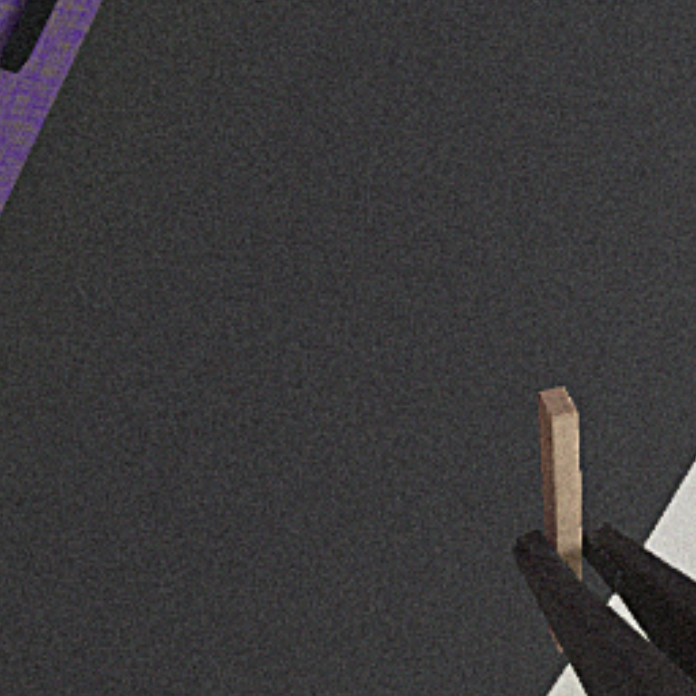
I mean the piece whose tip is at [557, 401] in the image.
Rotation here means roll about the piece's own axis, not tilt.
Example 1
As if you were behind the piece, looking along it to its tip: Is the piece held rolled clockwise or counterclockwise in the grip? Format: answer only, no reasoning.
counterclockwise

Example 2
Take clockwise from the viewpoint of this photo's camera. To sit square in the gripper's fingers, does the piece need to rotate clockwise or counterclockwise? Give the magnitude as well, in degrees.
counterclockwise, 12°

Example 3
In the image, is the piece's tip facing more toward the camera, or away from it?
toward
